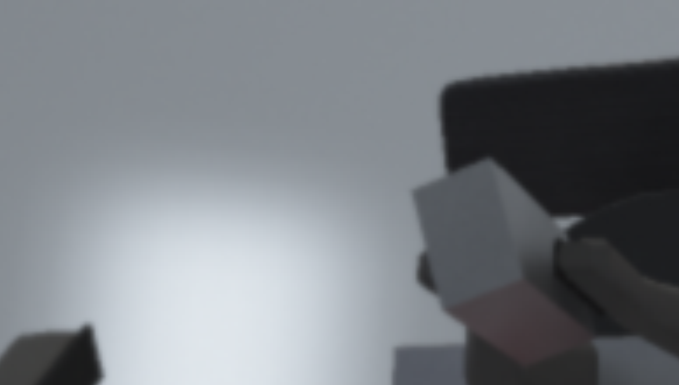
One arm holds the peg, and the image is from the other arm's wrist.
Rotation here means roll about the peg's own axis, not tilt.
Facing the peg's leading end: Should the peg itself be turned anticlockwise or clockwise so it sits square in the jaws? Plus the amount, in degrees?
clockwise, 19°
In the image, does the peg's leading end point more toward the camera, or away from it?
toward
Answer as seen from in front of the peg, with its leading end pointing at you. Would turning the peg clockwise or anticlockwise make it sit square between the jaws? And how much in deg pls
clockwise, 19°
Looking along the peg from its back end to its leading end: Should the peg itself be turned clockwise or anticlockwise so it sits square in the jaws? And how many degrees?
anticlockwise, 19°
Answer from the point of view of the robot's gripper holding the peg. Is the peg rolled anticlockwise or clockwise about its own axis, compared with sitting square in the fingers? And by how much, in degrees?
clockwise, 19°
